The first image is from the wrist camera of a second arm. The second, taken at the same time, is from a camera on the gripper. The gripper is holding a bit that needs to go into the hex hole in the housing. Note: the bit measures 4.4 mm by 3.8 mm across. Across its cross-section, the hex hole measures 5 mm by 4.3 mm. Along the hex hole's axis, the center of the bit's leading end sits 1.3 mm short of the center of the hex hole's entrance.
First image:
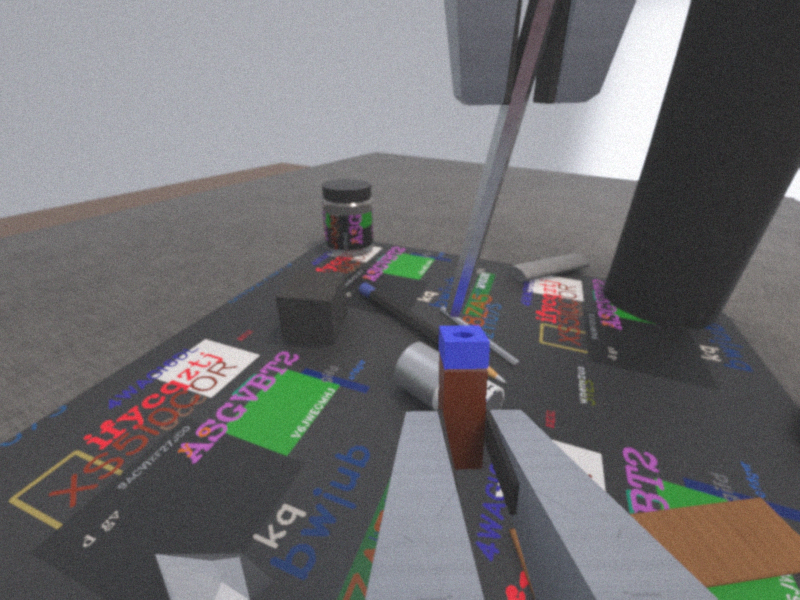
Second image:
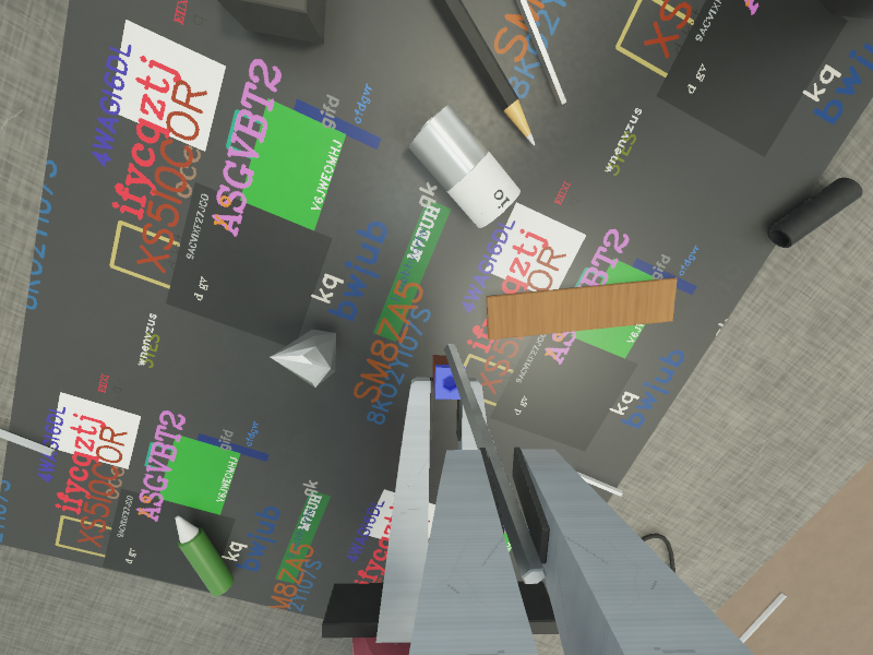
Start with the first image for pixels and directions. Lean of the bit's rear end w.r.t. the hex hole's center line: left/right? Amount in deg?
right, 11.3°

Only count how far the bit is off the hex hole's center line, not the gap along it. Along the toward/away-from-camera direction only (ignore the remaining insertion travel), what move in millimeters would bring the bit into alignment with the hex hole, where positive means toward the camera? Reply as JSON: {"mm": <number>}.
{"mm": 11.3}

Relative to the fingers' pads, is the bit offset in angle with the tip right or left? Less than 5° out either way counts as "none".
left

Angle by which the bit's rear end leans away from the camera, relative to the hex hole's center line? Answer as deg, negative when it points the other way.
-22.6

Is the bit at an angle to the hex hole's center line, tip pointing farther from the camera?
yes
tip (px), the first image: (453, 312)
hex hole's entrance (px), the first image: (463, 333)
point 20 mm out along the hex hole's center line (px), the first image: (466, 244)
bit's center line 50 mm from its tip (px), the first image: (517, 93)
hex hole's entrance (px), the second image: (450, 383)
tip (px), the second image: (450, 348)
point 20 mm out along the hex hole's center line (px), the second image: (455, 397)
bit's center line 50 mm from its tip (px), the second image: (494, 467)
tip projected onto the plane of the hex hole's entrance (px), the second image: (449, 348)
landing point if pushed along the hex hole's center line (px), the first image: (453, 317)

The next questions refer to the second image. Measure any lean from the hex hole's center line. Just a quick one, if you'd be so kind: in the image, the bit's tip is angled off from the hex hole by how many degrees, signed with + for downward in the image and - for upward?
-24.0°

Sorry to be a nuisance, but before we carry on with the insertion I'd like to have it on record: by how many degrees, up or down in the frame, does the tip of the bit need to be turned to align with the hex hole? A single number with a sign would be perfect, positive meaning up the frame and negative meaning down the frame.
-24.0°
